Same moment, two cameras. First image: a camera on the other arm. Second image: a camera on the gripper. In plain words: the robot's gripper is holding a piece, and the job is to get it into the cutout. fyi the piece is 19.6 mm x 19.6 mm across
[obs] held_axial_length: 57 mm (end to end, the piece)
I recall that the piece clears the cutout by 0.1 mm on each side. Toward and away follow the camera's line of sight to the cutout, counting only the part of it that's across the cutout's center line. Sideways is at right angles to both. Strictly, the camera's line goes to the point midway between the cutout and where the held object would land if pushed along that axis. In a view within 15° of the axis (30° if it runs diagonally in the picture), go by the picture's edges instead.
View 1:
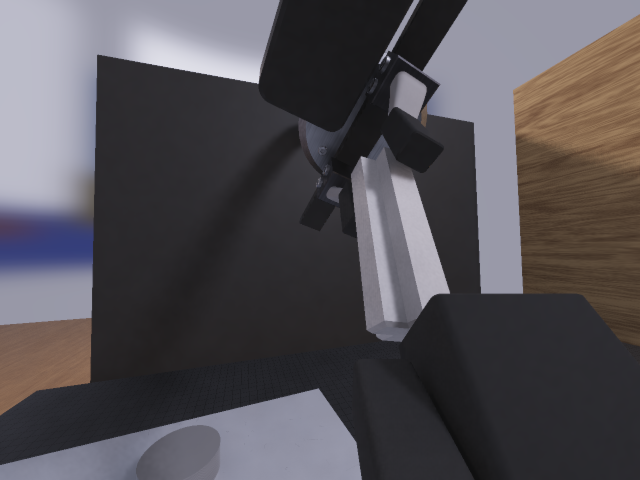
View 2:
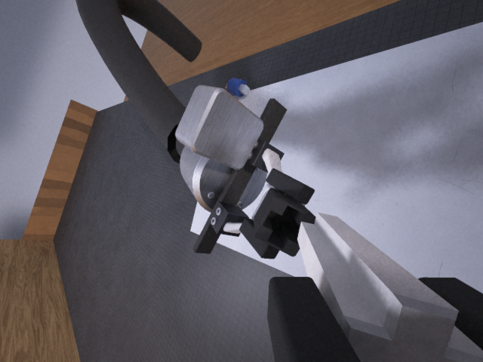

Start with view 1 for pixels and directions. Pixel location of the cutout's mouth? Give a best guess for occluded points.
(473, 324)
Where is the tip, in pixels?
(413, 333)
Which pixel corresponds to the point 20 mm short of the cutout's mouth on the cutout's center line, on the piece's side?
(437, 241)
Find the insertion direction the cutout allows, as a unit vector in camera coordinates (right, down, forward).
[0.00, 0.74, -0.68]
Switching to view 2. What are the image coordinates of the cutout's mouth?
(285, 227)
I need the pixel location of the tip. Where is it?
(321, 235)
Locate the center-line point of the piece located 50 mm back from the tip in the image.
(385, 329)
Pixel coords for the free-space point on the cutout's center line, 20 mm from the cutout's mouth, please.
(294, 248)
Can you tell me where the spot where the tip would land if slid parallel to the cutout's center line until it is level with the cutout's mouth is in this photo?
(318, 231)
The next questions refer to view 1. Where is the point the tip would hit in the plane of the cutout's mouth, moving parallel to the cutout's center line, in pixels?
(418, 351)
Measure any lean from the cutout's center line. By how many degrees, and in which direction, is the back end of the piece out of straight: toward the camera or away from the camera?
8°, toward the camera
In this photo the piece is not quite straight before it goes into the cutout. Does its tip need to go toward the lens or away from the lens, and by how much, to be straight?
Toward the lens, 8°
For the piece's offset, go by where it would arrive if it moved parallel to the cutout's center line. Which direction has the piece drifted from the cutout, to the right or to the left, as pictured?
It has drifted to the left.
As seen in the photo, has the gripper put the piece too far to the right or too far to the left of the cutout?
It has put it too far to the left.
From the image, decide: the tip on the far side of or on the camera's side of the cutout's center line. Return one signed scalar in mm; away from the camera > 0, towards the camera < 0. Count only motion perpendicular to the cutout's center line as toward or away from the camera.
10.2
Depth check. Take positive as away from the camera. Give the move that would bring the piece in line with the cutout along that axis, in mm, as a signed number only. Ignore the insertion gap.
-10.2
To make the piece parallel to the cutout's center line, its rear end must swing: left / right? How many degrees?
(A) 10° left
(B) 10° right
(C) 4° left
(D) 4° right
C
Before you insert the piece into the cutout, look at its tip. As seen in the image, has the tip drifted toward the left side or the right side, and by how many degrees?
The left side, 4 degrees
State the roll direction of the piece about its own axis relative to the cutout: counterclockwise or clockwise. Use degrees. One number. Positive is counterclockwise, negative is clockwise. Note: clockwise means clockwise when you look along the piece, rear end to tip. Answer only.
17
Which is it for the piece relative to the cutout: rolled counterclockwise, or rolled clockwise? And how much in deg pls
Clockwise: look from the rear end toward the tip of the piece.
counterclockwise, 17°
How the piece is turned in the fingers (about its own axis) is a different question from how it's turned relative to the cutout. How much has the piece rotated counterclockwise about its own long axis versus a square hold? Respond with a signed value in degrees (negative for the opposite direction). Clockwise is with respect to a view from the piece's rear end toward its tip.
-9
